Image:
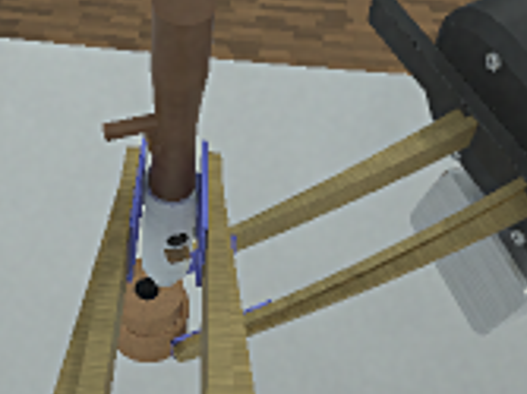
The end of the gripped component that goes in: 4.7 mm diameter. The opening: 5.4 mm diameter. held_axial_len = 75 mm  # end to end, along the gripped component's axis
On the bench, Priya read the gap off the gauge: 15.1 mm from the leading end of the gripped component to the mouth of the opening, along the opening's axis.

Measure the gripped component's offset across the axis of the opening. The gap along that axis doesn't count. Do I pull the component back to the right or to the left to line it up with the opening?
left
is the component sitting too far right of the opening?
yes
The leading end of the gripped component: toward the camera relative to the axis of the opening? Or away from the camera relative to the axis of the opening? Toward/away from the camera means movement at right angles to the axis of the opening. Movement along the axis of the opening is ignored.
Toward
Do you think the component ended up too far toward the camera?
Yes
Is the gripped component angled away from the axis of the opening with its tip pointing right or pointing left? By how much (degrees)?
Left, 1°
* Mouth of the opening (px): [147, 288]
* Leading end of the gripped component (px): [164, 277]
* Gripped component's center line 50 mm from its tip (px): [175, 126]
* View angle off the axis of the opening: 25°
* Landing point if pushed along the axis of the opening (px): [164, 307]
